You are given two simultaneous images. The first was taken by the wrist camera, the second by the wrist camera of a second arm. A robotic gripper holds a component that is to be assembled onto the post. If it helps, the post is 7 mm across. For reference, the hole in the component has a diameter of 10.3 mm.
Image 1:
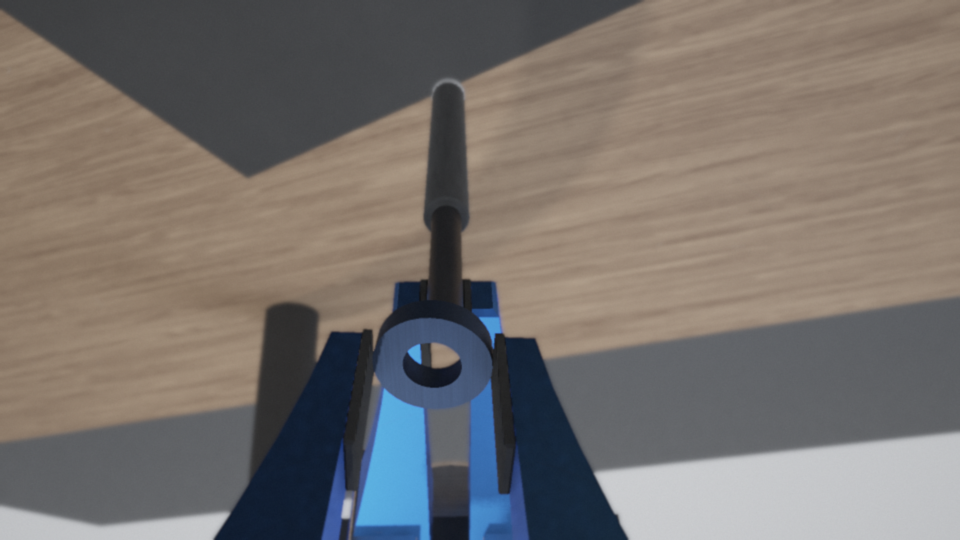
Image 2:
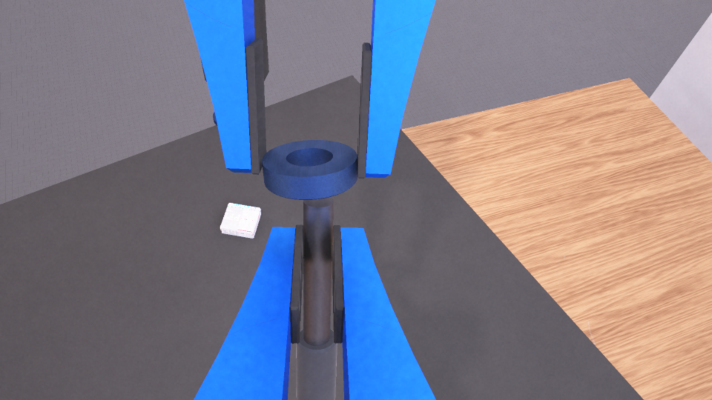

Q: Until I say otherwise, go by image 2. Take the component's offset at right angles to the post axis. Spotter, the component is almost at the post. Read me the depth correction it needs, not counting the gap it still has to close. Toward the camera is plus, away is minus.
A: -1.2 mm
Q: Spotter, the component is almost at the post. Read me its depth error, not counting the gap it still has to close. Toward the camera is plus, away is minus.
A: +1.2 mm
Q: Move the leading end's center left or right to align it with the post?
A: right
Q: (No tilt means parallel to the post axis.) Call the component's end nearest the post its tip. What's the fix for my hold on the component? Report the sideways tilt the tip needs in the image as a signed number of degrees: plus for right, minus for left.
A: -4°
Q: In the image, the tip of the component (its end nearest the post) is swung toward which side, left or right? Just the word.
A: right
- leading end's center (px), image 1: [434, 345]
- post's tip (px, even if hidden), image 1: [444, 320]
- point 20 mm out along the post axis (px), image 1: [443, 394]
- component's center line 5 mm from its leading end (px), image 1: [432, 364]
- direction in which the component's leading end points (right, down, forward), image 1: [0.04, -0.56, 0.83]
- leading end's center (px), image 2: [311, 179]
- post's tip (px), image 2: [318, 200]
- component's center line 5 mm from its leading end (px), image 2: [309, 158]
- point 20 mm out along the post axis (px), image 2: [319, 116]
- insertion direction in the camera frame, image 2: [-0.04, 0.90, 0.44]
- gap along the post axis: 5.9 mm
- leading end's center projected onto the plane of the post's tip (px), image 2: [311, 202]
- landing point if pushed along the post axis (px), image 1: [435, 326]
